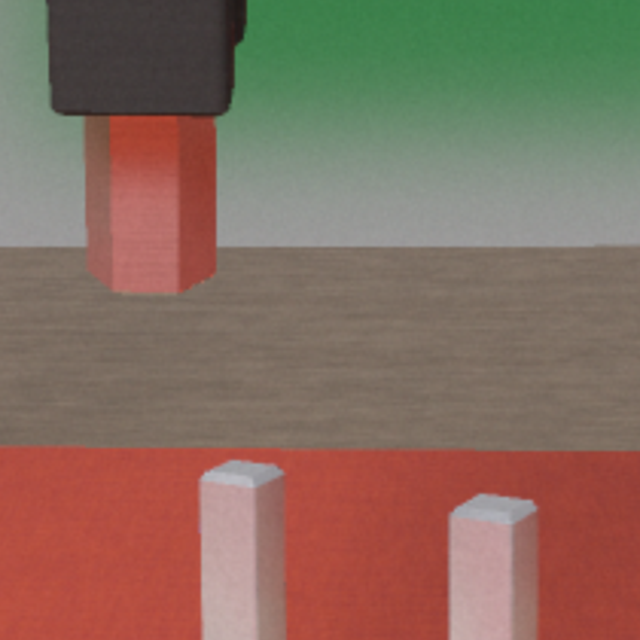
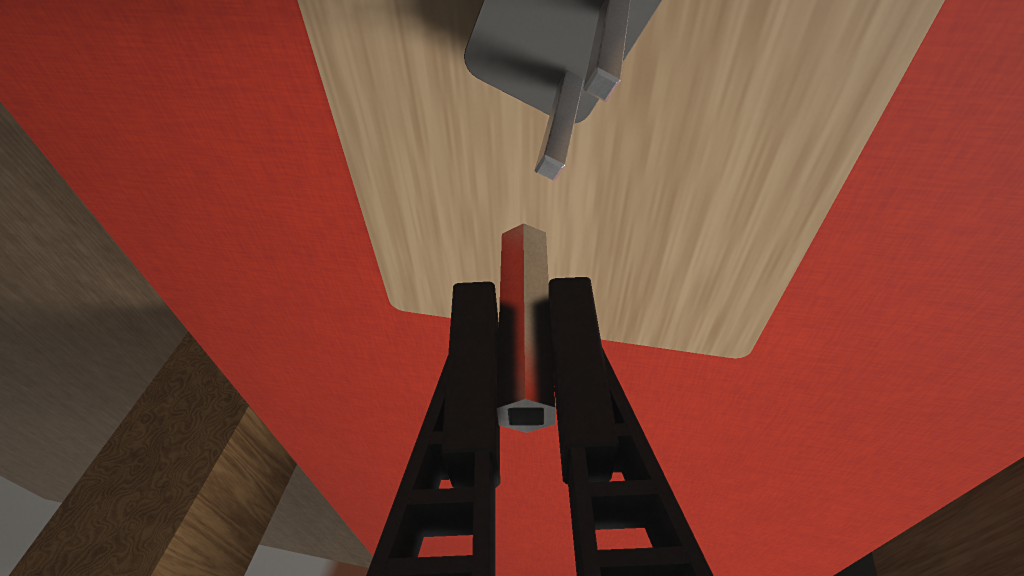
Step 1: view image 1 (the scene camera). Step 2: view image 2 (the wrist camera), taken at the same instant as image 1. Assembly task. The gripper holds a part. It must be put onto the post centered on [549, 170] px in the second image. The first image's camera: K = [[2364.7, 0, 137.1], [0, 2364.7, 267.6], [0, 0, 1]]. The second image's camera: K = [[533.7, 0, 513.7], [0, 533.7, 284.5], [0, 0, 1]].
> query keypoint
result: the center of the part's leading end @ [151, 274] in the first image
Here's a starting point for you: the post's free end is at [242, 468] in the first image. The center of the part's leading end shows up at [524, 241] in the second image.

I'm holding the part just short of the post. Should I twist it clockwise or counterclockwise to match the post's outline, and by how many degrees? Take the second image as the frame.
Clockwise, 26 degrees.
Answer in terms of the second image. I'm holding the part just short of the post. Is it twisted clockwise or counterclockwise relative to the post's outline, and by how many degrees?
Counterclockwise, 26 degrees.
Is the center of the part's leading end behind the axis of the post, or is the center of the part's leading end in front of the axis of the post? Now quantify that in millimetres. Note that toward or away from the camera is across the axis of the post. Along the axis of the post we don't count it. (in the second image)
9.4 mm behind
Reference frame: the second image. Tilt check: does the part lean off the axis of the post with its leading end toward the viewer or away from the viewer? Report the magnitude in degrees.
4° away
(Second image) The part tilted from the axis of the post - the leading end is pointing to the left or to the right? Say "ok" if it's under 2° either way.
left
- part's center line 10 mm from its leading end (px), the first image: [150, 177]
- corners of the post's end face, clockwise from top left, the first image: [205, 471], [232, 458], [278, 465], [252, 477]
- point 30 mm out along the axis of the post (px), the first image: [237, 163]
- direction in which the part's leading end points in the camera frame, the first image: [0.01, 0.93, 0.36]
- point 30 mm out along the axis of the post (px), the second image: [529, 249]
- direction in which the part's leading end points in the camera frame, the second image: [0.01, -0.73, 0.68]
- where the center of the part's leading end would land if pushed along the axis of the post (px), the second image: [536, 195]
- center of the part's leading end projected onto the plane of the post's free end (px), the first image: [155, 458]
